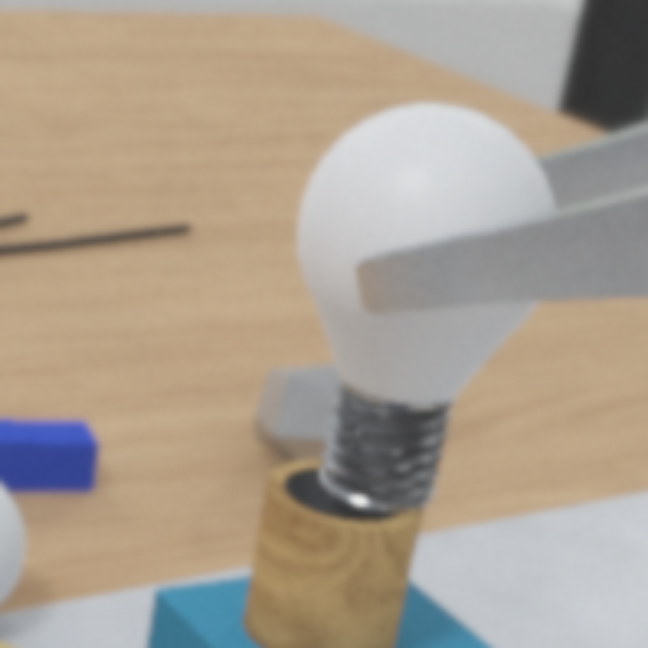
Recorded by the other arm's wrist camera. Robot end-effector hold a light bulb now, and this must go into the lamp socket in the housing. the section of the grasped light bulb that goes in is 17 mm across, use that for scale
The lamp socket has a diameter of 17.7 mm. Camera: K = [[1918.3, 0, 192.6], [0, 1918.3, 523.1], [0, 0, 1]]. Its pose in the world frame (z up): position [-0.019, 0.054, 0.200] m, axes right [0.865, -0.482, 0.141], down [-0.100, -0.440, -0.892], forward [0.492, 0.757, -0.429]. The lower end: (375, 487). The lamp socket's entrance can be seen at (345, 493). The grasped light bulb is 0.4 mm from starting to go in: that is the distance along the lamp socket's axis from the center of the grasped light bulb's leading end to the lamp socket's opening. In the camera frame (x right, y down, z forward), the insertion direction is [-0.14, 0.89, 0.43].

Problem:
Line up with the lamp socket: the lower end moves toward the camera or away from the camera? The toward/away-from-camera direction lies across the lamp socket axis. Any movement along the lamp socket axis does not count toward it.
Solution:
toward
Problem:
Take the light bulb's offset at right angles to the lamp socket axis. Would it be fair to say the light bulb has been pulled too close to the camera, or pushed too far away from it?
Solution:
pushed
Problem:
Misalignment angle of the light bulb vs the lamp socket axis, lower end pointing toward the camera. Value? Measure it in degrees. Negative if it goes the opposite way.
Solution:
-2
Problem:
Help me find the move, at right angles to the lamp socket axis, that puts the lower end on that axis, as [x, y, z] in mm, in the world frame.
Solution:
[-5.3, -0.2, 0.0]
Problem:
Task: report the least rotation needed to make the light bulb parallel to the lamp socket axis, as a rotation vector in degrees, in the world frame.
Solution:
[-1, 1, 0]
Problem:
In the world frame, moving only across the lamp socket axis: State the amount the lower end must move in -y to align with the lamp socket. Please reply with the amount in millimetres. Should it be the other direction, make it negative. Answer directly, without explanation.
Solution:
0.2
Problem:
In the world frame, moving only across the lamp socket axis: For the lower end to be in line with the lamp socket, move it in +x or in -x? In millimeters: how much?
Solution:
-x, 5.3 mm
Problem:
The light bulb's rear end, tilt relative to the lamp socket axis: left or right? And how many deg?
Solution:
0 degrees
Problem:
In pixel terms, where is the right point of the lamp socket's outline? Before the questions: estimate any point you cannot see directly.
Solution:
(407, 505)
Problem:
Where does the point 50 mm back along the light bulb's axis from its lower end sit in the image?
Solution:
(444, 146)
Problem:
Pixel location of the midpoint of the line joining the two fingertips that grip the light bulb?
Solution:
(368, 253)
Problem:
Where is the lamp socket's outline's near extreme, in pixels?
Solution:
(339, 519)
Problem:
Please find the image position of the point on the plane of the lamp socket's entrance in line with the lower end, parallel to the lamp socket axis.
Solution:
(375, 489)
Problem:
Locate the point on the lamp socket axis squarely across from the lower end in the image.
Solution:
(345, 491)
